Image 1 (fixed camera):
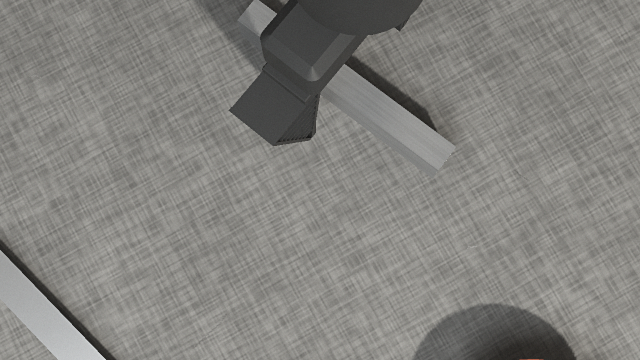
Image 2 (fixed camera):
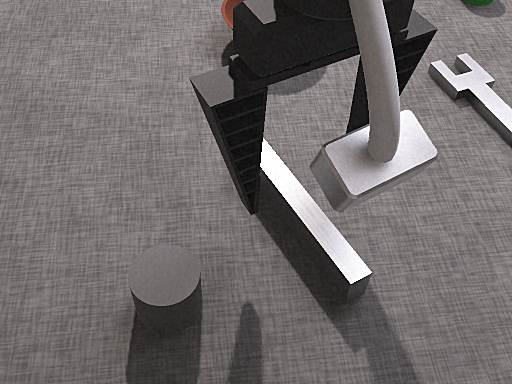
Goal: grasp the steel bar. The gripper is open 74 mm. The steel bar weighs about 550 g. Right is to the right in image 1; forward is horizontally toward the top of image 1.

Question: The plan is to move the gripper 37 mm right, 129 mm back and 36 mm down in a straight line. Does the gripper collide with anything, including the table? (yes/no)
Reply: yes
